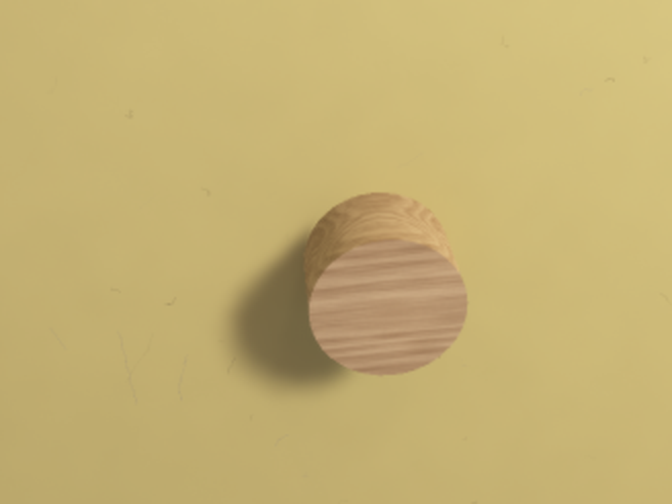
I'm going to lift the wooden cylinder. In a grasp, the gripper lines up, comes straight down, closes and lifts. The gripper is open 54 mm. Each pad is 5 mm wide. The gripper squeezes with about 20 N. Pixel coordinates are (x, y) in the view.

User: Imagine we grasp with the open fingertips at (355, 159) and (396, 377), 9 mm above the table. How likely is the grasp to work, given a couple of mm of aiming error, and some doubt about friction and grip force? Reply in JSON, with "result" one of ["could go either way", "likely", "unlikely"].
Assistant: {"result": "likely"}
